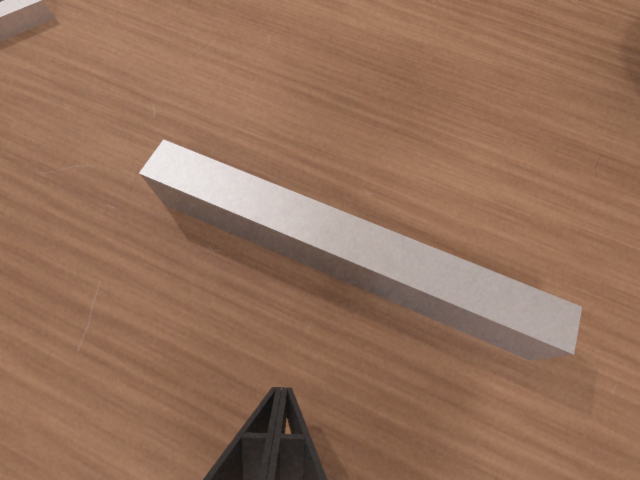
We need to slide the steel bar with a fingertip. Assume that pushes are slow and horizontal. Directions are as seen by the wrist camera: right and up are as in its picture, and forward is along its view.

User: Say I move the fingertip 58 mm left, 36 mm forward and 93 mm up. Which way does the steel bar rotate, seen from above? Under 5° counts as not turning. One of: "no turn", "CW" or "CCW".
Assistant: CW
